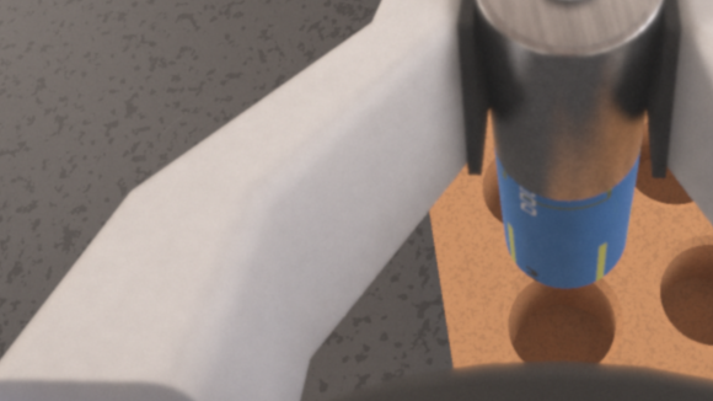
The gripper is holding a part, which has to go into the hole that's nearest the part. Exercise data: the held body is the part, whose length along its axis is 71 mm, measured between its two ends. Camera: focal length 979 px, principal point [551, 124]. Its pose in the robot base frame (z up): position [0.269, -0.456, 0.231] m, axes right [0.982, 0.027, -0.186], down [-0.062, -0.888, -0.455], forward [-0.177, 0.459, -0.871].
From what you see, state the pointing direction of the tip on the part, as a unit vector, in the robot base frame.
[-0.18, -0.04, -0.98]

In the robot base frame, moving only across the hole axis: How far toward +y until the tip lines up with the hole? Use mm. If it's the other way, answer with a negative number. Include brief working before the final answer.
Move to the right ≈ -0.6 mm, along [0.98, 0.01, -0.18]
Move away from the viewer ≈ -1.5 mm, along [-0.02, 1.00, -0.04]
y: -0.6 × 0.01 + -1.5 × 1.0 = -1.5 mm
Answer: -1.5

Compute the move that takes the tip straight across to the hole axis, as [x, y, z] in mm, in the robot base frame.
[-0.6, -1.5, 0.2]

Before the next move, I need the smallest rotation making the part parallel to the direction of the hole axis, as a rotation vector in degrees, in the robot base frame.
[0, 0, 0]

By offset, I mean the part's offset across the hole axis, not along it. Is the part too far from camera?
Yes

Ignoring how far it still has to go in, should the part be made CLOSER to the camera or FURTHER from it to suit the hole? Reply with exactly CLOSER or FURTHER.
CLOSER
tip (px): [566, 231]
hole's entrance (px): [561, 321]
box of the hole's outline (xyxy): [507, 270, 615, 375]
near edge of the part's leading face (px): [565, 289]
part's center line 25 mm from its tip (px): [566, 164]
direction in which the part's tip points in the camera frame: [0.01, 0.50, 0.87]
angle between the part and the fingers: 70°
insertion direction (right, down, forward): [0.01, 0.50, 0.87]
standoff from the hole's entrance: 44.0 mm
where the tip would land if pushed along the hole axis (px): [564, 314]
